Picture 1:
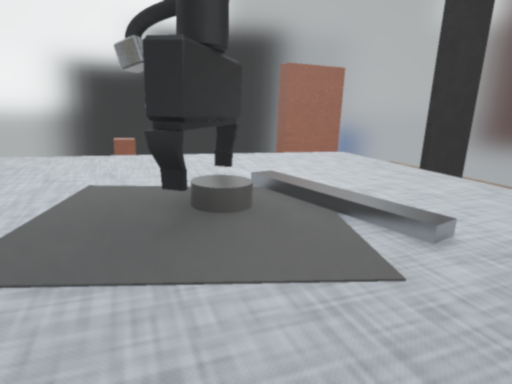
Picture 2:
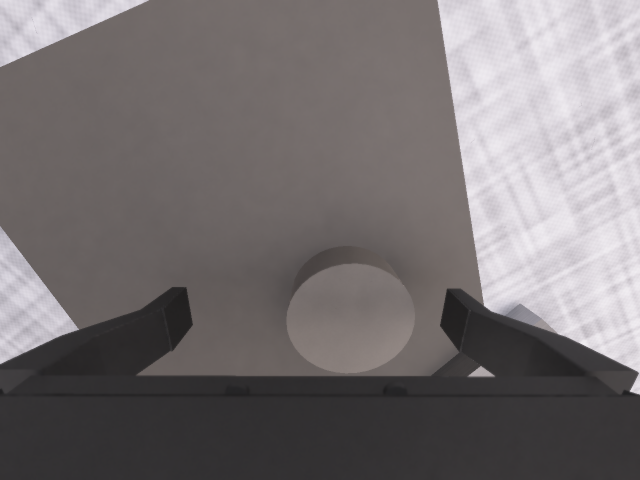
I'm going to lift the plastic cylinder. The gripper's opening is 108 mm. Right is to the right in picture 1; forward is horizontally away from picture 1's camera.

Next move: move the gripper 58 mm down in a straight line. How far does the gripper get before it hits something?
About 31 mm
